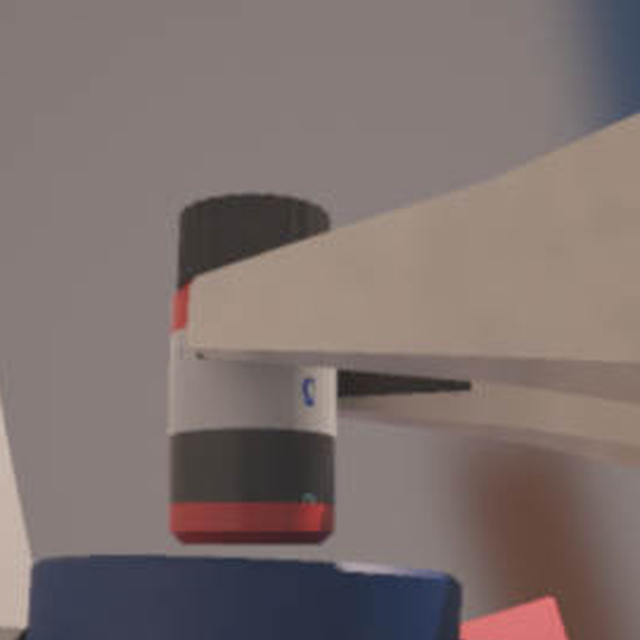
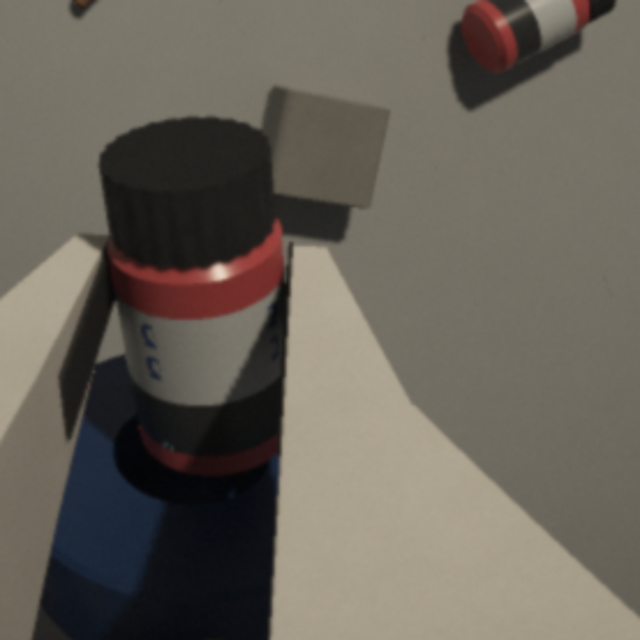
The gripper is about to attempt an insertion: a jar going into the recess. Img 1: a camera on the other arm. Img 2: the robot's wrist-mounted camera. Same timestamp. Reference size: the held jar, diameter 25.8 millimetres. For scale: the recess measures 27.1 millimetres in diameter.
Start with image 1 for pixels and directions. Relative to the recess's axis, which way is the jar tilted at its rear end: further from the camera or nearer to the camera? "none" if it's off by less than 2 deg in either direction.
Nearer
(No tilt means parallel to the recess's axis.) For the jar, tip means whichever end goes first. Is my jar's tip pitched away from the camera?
Yes.
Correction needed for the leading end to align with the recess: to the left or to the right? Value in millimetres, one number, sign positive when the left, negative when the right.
+1.9
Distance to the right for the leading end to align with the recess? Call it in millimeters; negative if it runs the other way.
-1.9
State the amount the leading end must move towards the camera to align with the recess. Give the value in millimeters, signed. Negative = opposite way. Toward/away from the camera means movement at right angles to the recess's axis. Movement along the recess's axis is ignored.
+4.3
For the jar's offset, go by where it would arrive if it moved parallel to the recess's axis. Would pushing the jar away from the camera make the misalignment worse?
Yes
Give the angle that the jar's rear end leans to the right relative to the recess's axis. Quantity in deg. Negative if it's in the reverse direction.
-2
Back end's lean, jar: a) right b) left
b
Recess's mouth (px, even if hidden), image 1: [238, 573]
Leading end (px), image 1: [251, 545]
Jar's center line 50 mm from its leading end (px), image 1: [254, 231]
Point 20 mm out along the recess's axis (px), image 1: [243, 442]
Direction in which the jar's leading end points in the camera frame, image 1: [0.01, 0.99, -0.12]
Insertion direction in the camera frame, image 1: [-0.02, 0.98, -0.21]
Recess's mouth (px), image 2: [192, 448]
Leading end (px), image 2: [219, 430]
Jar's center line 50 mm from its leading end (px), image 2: [185, 165]
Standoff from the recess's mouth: 4.8 mm
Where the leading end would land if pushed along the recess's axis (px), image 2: [219, 451]
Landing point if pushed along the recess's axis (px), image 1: [250, 576]
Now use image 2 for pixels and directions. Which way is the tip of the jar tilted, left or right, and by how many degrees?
Right, 5 degrees
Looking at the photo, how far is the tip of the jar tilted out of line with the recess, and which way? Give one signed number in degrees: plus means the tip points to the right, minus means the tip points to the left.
5°
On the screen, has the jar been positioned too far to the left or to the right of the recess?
It has been positioned too far to the right.
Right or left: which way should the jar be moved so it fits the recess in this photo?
left
